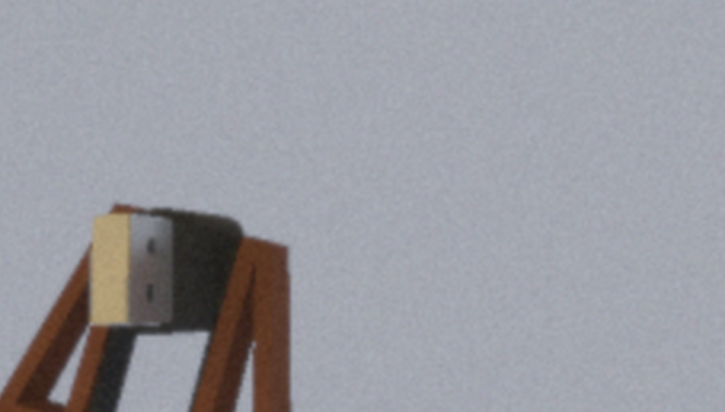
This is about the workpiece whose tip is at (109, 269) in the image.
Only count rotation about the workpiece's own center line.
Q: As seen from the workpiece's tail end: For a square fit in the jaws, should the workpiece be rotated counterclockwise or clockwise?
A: Counterclockwise
